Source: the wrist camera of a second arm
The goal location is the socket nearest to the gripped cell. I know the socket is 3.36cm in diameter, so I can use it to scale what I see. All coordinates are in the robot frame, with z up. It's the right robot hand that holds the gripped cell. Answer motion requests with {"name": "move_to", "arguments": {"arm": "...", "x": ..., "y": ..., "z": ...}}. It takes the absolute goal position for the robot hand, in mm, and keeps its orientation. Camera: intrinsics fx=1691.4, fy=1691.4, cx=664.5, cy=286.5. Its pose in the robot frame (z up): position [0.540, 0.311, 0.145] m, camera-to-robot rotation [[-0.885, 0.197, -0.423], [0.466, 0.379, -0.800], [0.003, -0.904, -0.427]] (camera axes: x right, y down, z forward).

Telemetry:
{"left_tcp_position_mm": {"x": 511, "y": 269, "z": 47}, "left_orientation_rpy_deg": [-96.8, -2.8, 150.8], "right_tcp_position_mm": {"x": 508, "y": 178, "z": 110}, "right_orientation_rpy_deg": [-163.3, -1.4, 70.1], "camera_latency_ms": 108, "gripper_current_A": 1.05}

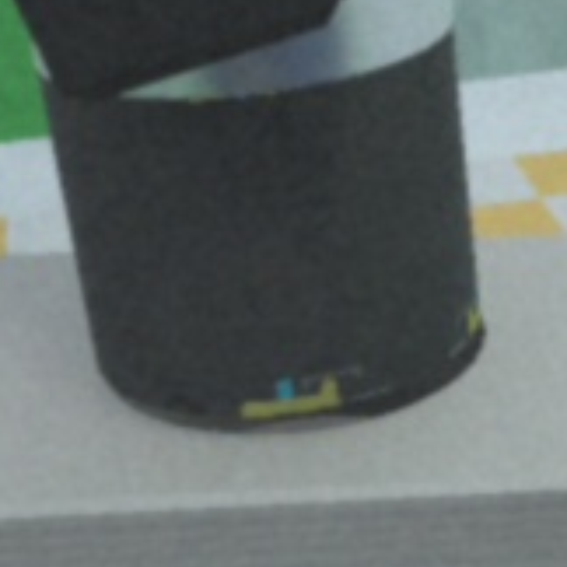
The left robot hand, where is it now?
{"x": 511, "y": 269, "z": 47}
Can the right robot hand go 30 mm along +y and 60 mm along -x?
{"name": "move_to", "arguments": {"arm": "right", "x": 448, "y": 208, "z": 110}}
